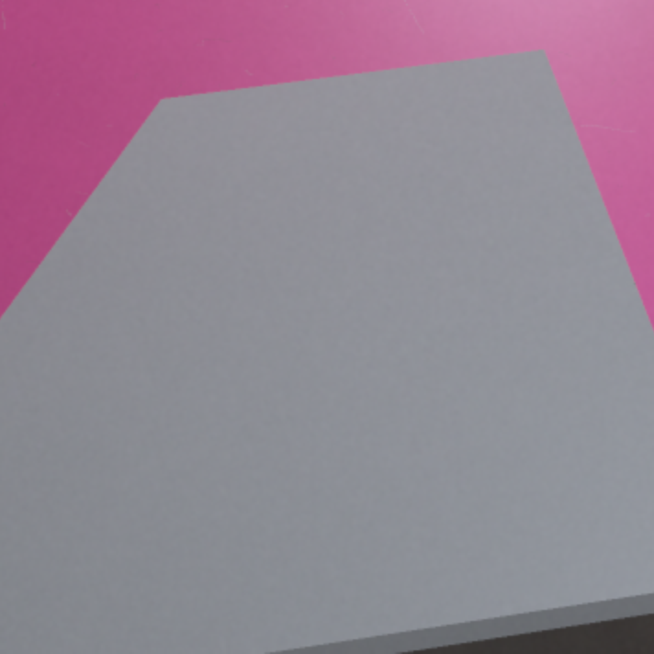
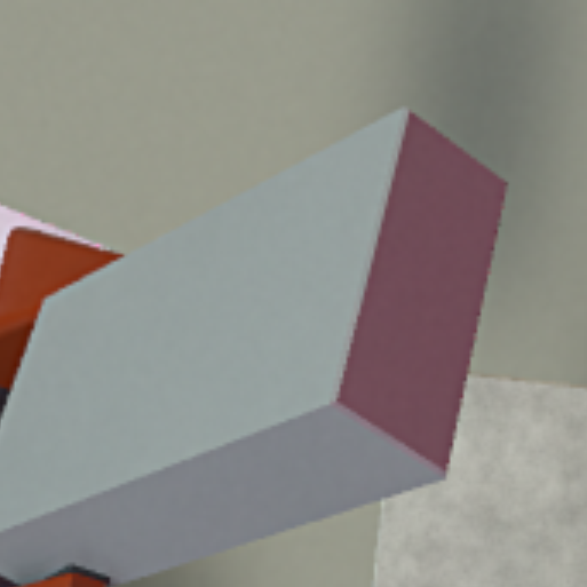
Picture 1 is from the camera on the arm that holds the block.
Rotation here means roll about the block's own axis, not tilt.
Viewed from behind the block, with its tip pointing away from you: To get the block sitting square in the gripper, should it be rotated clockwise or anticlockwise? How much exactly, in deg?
6.5 deg clockwise
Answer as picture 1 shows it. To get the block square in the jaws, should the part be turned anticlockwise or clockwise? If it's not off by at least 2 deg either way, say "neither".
clockwise
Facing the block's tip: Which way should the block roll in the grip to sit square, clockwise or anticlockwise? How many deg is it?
6.5 deg anticlockwise
